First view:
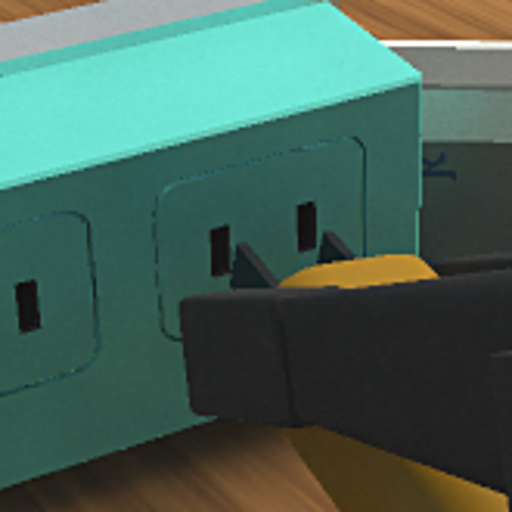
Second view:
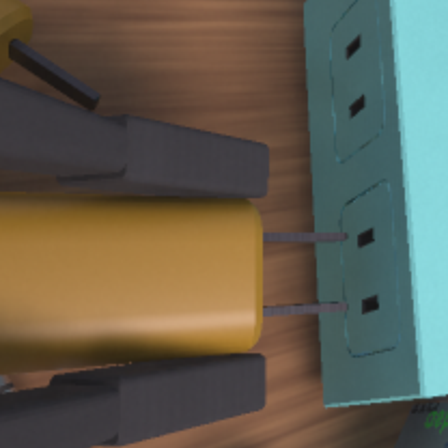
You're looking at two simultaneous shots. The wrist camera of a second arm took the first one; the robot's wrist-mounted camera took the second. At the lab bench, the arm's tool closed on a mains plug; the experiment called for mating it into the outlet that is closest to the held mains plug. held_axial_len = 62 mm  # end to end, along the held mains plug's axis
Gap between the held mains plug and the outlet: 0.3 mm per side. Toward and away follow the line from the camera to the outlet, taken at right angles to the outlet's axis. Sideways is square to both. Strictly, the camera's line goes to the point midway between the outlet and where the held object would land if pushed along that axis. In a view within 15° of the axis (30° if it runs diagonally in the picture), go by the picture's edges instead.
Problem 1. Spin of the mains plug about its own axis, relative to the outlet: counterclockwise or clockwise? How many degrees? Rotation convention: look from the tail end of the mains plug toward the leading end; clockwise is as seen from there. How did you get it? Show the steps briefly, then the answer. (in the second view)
Across its leading end, its midline runs from (342, 233) to (343, 310)
Matched to the outlet, that would run from (340, 233) to (345, 309)
So it's rolled about 10° clockwise
Final answer: 10 deg clockwise
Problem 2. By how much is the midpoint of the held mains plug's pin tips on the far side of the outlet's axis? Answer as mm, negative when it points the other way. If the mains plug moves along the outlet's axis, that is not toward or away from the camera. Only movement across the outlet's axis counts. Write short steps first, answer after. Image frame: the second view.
The second view: leading end at (342, 271), outlet at (367, 271)
The first view: leading end at (280, 256), outlet at (264, 239)
Let g be the gap along the axis, d the offset away from the second view's camera, and s the offset downward in the second view
s ≈ 0.0 mm
In the second view it looks 4.4 mm out along the axis: 0.92 g + 0.38 d = 4.4
In the first view it looks 0.1 mm across the axis (right is positive): -0.68 d + 0.73 s = 0.1
Solving: g = 4.8 mm, d = -0.1 mm
Final answer: -0.1
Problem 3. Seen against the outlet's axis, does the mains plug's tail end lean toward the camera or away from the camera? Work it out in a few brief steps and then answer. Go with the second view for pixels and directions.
If it were straight, the mains plug would be seen about 69° from end-on
It's seen about 72° from end-on
Its tail end leans 72 - 69 = 3° away from the camera, so its leading end points toward the camera
Final answer: away
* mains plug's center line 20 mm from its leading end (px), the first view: (355, 345)
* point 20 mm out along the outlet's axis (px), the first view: (335, 318)
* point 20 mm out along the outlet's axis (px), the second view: (252, 273)
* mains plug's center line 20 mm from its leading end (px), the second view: (220, 275)
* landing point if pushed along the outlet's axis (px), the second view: (368, 271)
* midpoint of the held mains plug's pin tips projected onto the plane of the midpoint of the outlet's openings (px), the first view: (264, 238)
